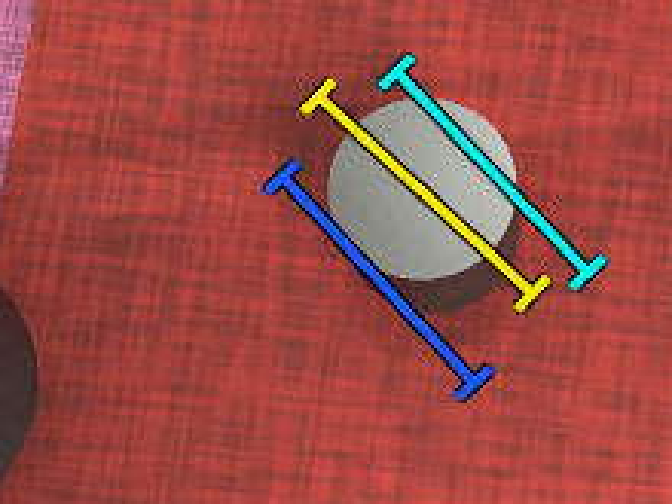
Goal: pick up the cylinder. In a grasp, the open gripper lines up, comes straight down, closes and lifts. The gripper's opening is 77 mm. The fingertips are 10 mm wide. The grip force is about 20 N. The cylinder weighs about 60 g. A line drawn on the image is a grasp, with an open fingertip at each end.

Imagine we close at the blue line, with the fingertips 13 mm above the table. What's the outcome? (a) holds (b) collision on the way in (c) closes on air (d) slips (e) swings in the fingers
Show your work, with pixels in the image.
Open fingertips: (282, 176) and (474, 382)
Way in: clear.
The fingers overlap it by 24 mm from their tips.
They meet a corner or a slope.
That's too steep for friction to hold.
Answer: d
